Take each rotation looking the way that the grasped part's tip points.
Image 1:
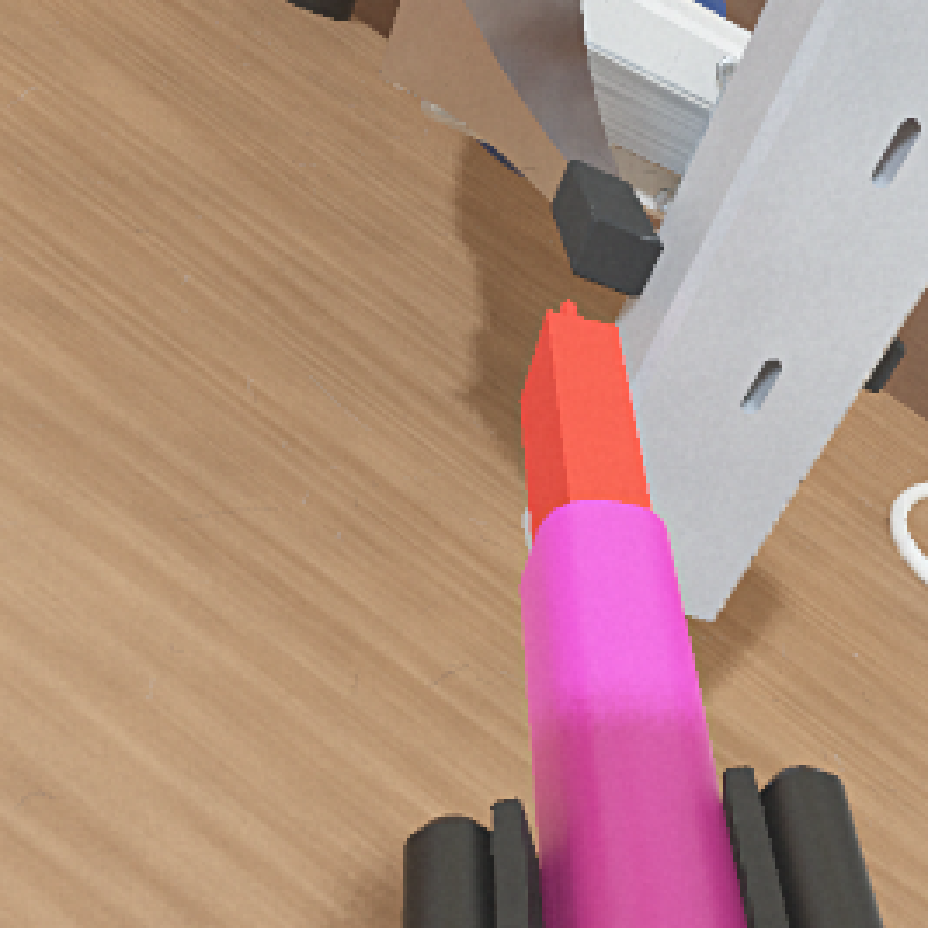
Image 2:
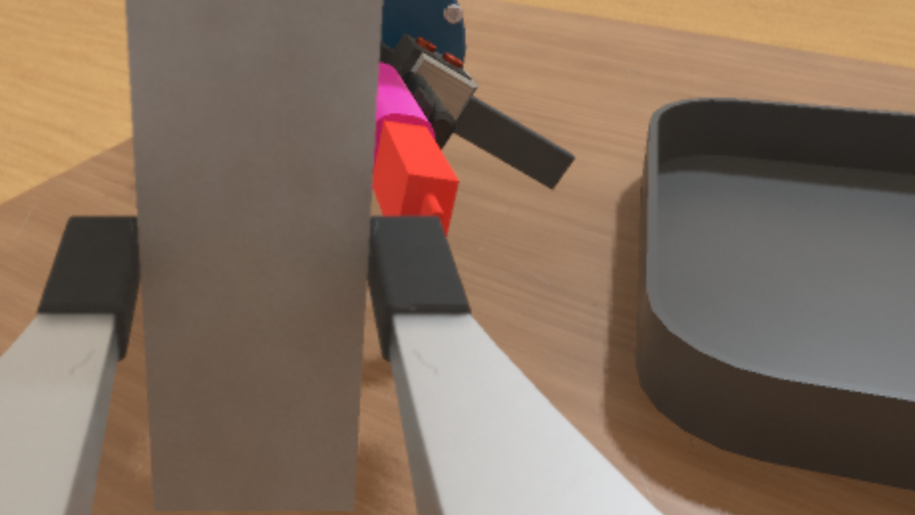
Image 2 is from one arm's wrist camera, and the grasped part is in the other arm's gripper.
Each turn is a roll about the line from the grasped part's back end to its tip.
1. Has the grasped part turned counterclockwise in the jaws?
no
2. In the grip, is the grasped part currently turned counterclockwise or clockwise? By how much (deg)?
clockwise, 22 degrees
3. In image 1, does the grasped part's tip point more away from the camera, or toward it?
away
